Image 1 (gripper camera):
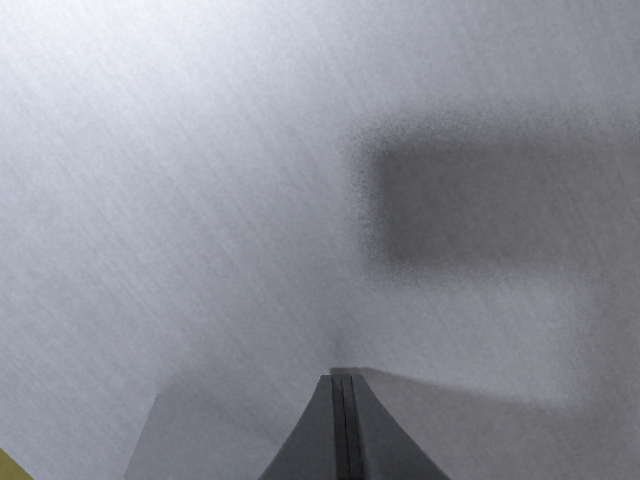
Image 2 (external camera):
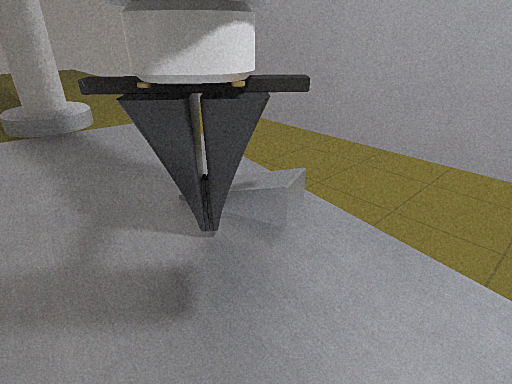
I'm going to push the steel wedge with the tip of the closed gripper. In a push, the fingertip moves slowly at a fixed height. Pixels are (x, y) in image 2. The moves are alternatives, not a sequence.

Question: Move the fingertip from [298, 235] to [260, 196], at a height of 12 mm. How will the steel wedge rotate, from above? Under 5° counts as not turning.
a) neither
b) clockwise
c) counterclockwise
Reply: c

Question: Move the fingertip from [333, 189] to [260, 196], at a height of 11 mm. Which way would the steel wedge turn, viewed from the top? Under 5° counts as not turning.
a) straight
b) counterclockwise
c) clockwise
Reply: c

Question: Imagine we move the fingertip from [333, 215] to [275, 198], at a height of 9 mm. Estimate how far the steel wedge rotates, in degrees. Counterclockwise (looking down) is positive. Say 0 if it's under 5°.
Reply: 0

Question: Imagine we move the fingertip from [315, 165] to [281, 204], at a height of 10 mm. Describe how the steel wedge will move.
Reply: It slides, and turns clockwise by about 40° (seen from above).

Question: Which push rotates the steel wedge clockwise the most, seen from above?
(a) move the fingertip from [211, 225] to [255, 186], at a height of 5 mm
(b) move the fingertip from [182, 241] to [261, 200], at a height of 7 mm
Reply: (a)

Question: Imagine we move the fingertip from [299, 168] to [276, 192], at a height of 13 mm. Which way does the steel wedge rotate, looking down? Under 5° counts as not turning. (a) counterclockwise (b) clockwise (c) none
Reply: b

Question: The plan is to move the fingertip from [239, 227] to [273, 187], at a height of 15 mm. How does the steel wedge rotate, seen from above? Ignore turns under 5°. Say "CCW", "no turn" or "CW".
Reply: CCW

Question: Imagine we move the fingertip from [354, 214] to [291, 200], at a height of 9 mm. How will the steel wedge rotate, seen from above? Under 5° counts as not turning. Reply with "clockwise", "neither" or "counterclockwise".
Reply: neither

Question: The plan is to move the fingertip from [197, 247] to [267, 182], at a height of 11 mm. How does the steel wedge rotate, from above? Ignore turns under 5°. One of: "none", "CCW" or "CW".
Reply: CCW

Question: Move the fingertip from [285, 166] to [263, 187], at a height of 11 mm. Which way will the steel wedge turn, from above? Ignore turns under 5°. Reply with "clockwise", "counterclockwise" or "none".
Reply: clockwise

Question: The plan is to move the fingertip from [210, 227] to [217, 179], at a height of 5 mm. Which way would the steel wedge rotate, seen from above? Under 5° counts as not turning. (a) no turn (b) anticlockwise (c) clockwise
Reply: c
